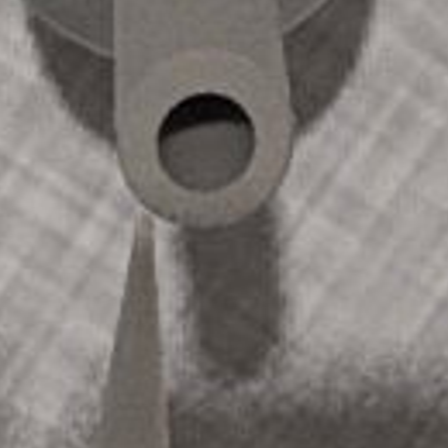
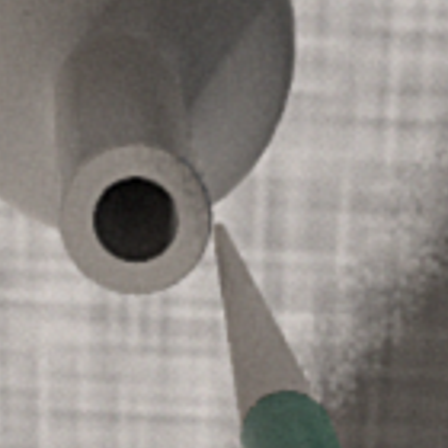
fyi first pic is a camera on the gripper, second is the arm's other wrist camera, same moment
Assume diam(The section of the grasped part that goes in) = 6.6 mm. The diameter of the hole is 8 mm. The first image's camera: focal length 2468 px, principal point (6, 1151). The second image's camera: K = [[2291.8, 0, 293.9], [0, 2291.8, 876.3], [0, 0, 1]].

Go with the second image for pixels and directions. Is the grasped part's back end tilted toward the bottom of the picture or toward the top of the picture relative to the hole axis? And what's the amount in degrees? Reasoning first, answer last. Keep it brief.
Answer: Tip at (218, 229)
50 mm back along its center line: (282, 423)
If it were straight, that would be at (266, 403)
The difference has a component of 20.4 px toward the bottom of the picture
At about 12.88 px/mm, that's 20.4 / 12.88 = 1.6 mm
Its back end leans asin(1.6 / 50) = 2° that way, so its tip points toward the top of the picture
=> down, 2 deg

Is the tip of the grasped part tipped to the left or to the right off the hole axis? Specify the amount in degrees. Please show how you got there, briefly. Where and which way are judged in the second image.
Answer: Tip at (218, 229)
50 mm back along its center line: (282, 423)
If it were straight, that would be at (266, 403)
The difference has a component of 15.9 px to the right
At about 13.29 px/mm, that's 15.9 / 13.29 = 1.2 mm
Its back end leans asin(1.2 / 50) = 1° that way, so its tip points to the left
=> left, 1 deg

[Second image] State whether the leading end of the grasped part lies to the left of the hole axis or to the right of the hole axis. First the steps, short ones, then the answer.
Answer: Tip at (218, 229), hole at (135, 220)
Gap along the axis ≈ 0.2 mm
Pushed straight in, it lands at (218, 229)
Its miss has a component of 82.5 px to the right
Scale that way ≈ 10.72 px/mm
Offset = 82.5 / 10.72 = 7.7 mm
=> right

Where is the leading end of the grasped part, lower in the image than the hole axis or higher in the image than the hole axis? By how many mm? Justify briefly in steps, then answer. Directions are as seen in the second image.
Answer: Tip at (218, 229), hole at (135, 220)
Gap along the axis ≈ 0.2 mm
Pushed straight in, it lands at (218, 229)
Its miss has a component of 11.0 px toward the bottom of the picture
Scale that way ≈ 10.8 px/mm
Offset = 11.0 / 10.8 = 1.0 mm
=> lower, 1.0 mm

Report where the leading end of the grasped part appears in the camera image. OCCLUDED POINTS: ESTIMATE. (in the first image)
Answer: (144, 219)

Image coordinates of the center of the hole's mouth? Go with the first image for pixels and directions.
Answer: (205, 143)

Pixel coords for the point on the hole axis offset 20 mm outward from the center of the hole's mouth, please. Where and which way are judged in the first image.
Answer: (215, 247)

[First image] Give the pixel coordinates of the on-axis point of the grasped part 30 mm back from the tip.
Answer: (135, 390)

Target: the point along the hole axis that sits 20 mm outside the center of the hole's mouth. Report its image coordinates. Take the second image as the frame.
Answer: (145, 280)

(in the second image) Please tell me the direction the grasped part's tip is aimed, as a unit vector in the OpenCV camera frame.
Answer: [-0.12, -0.53, 0.84]

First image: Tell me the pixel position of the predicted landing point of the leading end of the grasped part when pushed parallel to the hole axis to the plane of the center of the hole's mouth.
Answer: (144, 218)

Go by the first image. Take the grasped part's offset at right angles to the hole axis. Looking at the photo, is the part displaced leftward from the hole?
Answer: Yes
